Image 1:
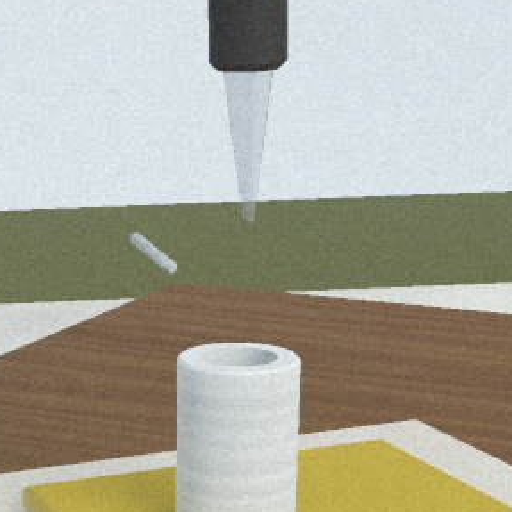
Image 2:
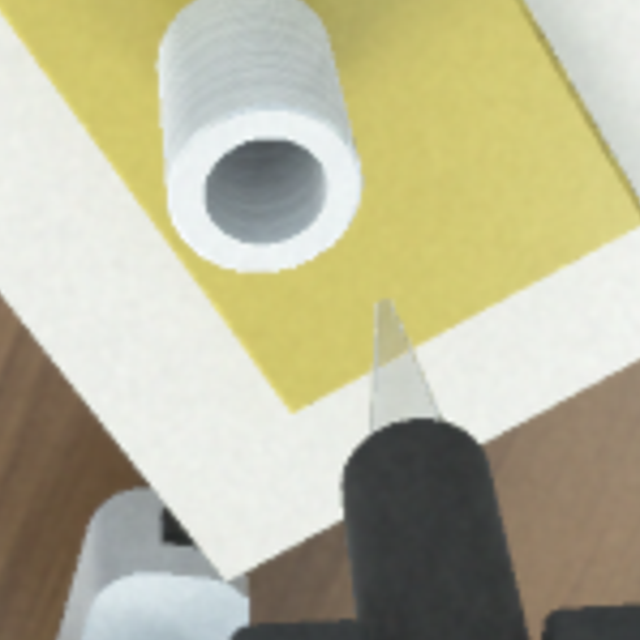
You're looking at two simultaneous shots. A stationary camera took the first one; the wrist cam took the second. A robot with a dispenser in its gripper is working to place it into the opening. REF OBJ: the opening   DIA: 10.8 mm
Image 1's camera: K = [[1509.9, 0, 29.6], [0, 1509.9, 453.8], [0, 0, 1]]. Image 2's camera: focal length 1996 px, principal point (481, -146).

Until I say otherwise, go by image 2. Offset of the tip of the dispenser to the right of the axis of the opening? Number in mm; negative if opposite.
+7.7

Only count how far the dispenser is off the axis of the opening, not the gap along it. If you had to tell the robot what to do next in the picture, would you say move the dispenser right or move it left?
I'd say move it left.

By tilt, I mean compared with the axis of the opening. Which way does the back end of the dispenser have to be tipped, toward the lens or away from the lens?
Away from the lens

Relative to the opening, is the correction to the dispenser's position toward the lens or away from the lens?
Toward the lens

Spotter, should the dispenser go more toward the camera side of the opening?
Yes

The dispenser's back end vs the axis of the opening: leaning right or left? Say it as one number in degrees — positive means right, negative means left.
-2.0

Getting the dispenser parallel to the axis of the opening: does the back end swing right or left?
right
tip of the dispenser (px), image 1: (248, 221)
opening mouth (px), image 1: (238, 356)
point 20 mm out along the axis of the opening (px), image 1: (241, 211)
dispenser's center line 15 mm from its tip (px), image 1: (248, 112)
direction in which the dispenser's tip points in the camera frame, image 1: [0.05, 0.94, 0.34]
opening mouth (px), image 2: (266, 191)
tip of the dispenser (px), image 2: (384, 306)
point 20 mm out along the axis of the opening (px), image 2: (287, 327)
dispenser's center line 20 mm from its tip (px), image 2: (412, 465)
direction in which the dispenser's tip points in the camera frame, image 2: [-0.14, -0.35, 0.93]
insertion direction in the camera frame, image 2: [-0.18, -0.37, 0.91]
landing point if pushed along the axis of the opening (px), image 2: (357, 192)
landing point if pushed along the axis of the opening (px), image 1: (245, 342)

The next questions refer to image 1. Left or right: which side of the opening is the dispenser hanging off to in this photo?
right

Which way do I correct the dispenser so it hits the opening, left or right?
left
